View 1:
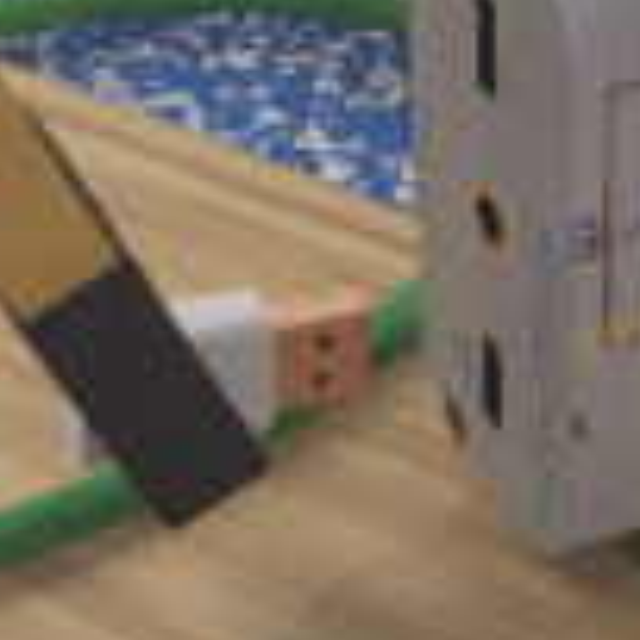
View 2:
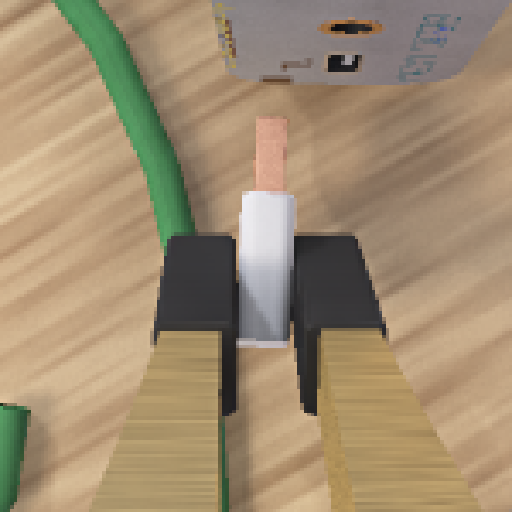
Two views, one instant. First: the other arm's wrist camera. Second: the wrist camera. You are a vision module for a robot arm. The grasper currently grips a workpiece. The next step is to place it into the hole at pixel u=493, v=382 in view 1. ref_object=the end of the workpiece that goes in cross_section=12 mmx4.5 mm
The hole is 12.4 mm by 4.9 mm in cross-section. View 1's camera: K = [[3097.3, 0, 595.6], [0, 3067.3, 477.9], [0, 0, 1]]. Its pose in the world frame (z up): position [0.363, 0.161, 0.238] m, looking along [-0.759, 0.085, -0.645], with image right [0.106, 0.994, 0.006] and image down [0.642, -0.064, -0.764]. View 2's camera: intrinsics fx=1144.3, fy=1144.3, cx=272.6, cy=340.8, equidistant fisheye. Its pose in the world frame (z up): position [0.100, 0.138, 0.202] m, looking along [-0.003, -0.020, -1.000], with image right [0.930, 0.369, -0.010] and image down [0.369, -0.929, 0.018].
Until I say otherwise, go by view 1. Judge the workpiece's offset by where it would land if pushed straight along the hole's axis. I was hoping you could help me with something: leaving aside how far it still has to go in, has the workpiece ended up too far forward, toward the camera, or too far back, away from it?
back
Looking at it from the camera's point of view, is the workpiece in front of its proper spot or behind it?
behind
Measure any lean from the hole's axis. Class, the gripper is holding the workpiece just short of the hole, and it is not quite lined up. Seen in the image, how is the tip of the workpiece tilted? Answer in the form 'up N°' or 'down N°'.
down 5°
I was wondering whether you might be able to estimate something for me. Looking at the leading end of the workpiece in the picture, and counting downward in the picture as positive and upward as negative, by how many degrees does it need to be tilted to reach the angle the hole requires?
-5°
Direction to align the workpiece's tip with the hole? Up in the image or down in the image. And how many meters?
Down, 0.009 m
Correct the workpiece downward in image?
Yes
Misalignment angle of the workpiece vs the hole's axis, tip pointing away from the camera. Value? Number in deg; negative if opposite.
1
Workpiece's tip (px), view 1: (363, 339)
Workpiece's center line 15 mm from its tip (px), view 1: (236, 365)
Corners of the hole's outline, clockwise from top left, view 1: (482, 326), (502, 350), (503, 437), (484, 413)
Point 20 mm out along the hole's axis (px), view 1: (328, 433)
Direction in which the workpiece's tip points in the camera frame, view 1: [0.90, -0.21, 0.38]
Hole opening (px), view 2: (343, 63)
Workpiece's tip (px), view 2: (271, 126)
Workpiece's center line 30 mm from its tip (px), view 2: (262, 318)
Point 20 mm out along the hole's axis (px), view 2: (343, 187)
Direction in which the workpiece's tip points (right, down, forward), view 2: [0.05, -1.00, 0.06]
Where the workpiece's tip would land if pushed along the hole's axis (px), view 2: (271, 60)
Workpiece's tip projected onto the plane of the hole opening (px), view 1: (449, 313)
